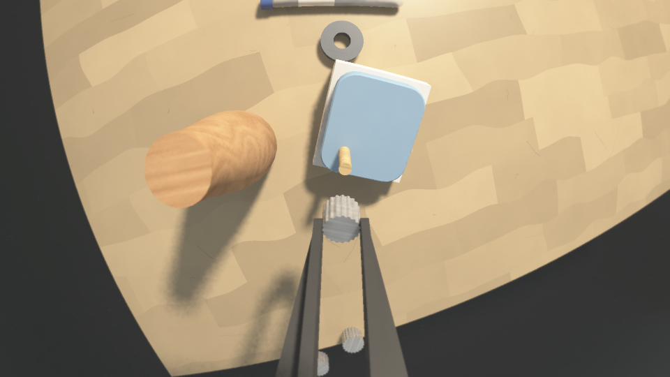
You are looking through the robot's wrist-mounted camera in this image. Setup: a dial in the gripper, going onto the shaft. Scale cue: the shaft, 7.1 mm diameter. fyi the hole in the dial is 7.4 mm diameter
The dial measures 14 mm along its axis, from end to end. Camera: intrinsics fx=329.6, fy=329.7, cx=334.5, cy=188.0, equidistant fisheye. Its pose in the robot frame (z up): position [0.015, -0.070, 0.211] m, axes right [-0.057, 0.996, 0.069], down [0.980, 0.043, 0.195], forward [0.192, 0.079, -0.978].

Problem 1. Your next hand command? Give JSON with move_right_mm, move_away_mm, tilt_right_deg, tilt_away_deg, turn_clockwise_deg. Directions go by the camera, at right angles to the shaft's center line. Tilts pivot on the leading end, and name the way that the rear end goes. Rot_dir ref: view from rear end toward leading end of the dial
{"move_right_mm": 3.0, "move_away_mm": -7.6, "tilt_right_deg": 1, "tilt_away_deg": -9, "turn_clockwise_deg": 0}

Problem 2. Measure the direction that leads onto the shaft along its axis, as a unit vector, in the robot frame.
[-0.30, 0.05, -0.95]

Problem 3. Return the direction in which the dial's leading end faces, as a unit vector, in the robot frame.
[-0.46, 0.05, -0.89]

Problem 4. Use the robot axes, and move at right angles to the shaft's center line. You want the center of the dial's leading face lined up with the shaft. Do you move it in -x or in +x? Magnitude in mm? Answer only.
-x, 8 mm
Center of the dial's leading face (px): (341,208)
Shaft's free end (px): (345,169)
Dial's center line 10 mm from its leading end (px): (341,223)
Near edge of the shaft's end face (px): (344,163)
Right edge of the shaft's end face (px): (351,169)
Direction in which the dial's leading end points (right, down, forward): [0.01, -0.62, 0.79]
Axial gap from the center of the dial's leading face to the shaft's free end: 28 mm
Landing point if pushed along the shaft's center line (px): (340,182)
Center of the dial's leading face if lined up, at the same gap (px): (346,194)
